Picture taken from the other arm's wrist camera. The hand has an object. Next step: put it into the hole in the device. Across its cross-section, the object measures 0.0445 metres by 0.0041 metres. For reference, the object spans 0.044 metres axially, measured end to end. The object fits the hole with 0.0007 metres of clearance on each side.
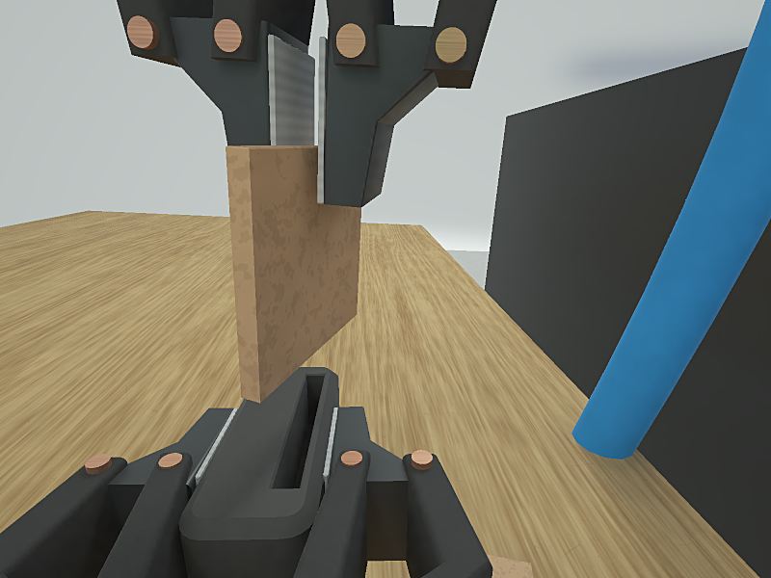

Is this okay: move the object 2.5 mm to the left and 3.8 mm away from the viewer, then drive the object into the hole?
No. Swing the object's rear end 3 degrees to the left and 4 degrees away from the viewer, pivoting on its leading end. Twist it 21 degrees anticlockwise, as seen from its rear end. Then make that move, and guide it straight in.
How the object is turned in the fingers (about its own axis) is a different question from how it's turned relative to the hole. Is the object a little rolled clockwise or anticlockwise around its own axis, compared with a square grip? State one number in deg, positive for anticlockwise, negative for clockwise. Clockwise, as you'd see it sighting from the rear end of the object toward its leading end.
-10
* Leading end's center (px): [310, 348]
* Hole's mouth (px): [303, 419]
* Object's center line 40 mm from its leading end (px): [311, 168]
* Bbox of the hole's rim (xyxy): [271, 374, 324, 487]
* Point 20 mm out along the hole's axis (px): [299, 346]
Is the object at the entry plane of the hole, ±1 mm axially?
No
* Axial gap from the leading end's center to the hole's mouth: 20.9 mm
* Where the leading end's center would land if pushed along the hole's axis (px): [314, 426]
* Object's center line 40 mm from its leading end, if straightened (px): [301, 167]
